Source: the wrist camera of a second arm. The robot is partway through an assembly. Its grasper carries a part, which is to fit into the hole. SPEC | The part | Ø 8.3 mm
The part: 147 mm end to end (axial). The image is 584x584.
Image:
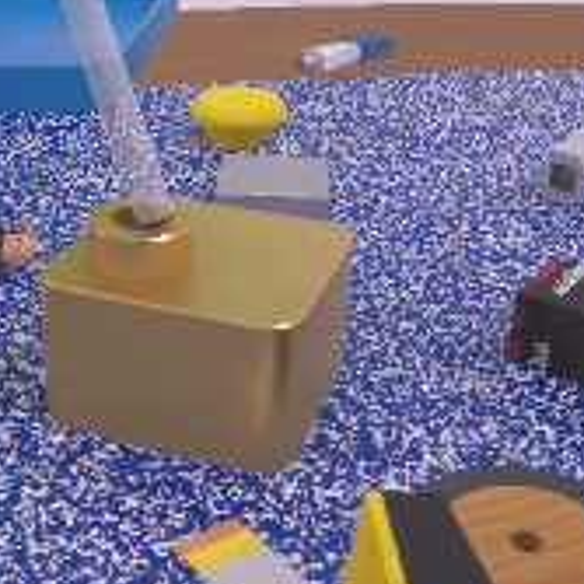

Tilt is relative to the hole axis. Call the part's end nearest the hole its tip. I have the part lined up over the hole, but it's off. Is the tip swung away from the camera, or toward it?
Toward the camera.

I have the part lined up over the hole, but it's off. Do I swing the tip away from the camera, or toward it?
Away from the camera.

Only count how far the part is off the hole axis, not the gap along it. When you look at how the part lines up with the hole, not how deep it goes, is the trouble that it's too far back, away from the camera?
No

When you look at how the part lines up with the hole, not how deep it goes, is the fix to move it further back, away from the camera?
Yes

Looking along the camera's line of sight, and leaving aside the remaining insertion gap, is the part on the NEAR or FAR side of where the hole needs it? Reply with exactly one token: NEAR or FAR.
NEAR

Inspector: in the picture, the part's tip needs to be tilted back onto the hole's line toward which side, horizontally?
Left

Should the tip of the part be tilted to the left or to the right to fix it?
The tip should be tilted to the left.

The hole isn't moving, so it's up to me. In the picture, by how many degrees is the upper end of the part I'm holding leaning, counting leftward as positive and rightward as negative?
17°

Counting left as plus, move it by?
3.0 mm

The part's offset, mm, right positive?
3.0 mm
